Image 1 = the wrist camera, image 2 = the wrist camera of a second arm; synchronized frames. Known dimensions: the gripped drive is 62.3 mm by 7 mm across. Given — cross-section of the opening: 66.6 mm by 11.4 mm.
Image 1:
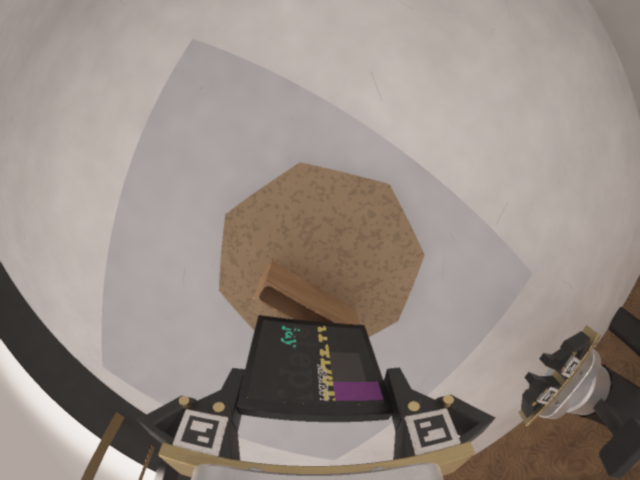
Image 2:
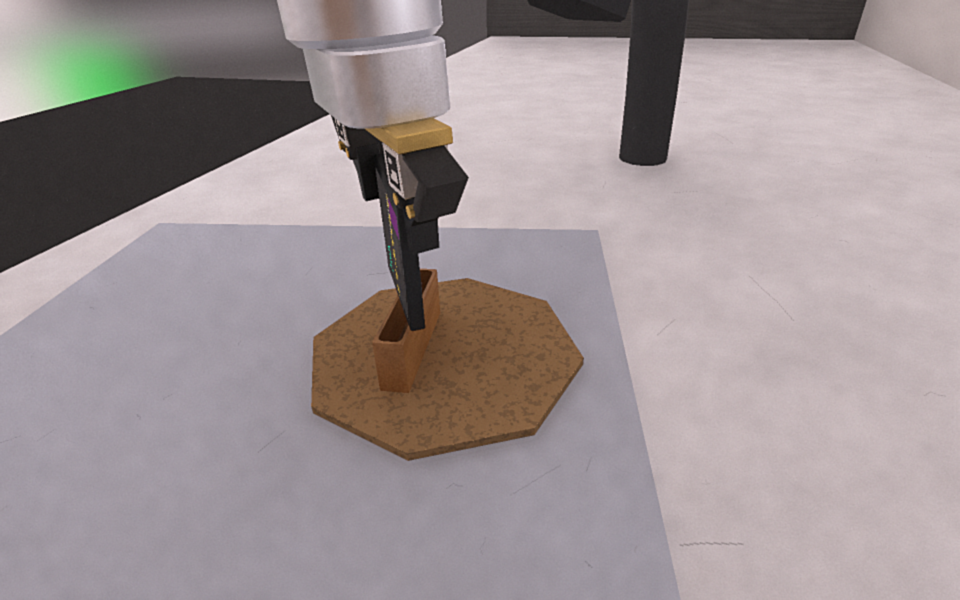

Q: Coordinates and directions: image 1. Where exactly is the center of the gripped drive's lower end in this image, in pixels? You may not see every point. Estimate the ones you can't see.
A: [311, 324]
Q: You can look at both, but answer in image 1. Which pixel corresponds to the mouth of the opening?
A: [310, 319]
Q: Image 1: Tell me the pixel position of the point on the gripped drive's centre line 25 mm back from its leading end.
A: [313, 354]
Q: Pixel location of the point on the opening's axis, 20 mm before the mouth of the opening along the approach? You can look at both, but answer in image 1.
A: [311, 341]
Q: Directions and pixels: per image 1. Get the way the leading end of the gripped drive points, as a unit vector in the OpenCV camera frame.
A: [-0.06, -0.32, 0.95]
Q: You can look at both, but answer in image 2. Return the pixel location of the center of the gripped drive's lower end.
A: [405, 296]
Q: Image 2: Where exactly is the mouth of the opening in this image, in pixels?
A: [407, 302]
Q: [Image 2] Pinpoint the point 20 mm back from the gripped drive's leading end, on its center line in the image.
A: [401, 261]
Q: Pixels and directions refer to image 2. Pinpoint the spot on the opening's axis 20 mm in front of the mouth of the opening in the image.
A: [403, 267]
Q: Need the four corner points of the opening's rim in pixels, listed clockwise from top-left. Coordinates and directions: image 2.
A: [413, 269], [433, 270], [400, 342], [376, 340]
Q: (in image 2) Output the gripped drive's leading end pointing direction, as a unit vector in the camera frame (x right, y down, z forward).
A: [0.02, 0.83, 0.55]
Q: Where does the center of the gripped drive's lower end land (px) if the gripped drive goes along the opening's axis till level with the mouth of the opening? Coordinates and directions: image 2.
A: [406, 303]
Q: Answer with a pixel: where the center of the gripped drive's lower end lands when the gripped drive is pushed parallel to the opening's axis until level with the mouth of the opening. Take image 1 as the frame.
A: [311, 320]
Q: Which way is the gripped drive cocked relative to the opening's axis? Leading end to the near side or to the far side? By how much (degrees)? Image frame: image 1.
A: 0°
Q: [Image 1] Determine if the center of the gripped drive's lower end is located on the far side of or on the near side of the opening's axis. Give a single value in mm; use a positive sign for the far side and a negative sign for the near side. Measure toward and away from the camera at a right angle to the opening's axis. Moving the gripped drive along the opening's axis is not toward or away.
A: 1.1
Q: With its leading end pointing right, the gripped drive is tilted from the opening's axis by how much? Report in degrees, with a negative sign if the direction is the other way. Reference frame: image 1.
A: -1
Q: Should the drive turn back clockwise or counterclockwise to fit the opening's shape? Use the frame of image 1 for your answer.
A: clockwise
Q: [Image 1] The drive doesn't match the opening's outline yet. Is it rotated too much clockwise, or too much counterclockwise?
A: It's rotated too much counterclockwise.
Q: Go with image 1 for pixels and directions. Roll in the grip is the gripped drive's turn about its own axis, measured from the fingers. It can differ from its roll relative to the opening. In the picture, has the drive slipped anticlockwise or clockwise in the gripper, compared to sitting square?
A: clockwise
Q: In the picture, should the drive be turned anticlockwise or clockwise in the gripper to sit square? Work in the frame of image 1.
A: anticlockwise
